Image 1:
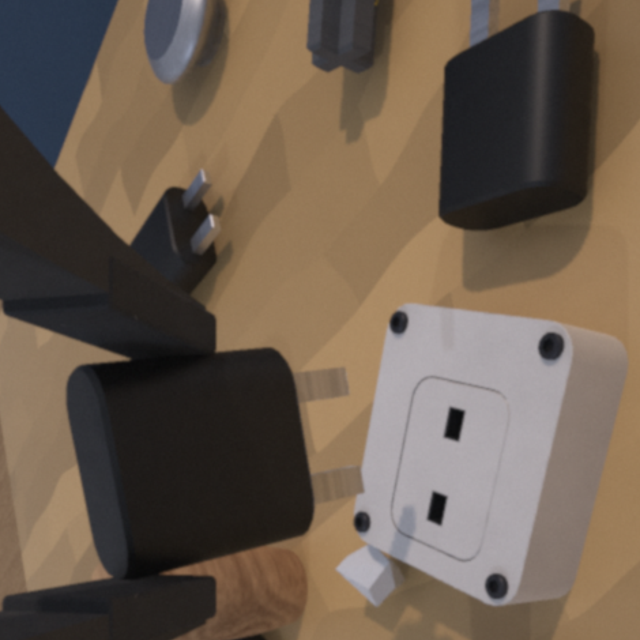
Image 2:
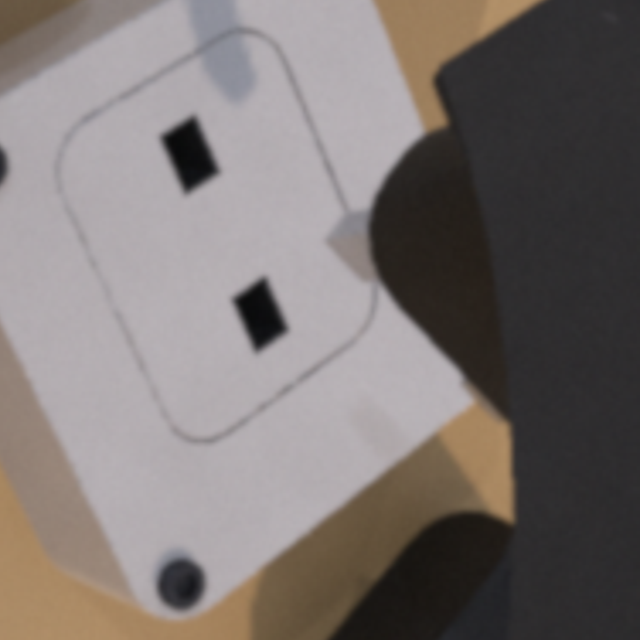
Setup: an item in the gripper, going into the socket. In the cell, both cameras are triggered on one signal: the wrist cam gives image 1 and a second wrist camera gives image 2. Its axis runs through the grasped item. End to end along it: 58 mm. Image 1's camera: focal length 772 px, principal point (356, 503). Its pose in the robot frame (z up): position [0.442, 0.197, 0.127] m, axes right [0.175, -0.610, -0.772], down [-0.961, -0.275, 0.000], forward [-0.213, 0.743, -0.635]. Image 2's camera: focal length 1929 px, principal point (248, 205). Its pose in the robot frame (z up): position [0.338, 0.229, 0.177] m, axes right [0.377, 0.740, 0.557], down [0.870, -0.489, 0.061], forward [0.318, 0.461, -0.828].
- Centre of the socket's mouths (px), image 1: (445, 466)
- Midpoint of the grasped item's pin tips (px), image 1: (351, 430)
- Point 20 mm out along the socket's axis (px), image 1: (386, 464)
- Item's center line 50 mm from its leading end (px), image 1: (138, 468)
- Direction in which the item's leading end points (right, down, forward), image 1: [0.79, -0.20, 0.58]
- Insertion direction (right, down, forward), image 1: [0.77, 0.00, 0.64]
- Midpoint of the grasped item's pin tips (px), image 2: (419, 320)
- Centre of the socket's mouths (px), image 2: (226, 236)
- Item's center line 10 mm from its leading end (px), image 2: (473, 313)
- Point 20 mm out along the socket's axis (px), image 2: (325, 249)
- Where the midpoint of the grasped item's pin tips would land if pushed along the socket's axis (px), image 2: (247, 290)
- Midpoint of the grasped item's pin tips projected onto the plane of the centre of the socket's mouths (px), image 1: (452, 438)
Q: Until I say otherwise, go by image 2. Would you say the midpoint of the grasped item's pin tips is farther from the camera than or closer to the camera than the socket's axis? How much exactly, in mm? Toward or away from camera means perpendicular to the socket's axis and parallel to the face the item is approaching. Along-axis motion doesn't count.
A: Farther, 4.3 mm
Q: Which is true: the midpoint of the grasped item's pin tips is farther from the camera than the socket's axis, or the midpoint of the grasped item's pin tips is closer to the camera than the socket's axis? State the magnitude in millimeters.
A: Farther, 4.3 mm
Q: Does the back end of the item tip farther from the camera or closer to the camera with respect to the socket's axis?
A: Closer
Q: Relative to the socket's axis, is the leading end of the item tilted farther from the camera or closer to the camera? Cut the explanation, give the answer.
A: Farther
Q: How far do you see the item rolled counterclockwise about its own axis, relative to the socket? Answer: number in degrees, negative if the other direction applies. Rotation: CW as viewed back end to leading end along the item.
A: 16.0
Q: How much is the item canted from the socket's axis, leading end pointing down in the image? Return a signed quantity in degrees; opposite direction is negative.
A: 9.4
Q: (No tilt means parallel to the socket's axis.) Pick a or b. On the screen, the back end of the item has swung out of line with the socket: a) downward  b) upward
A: b
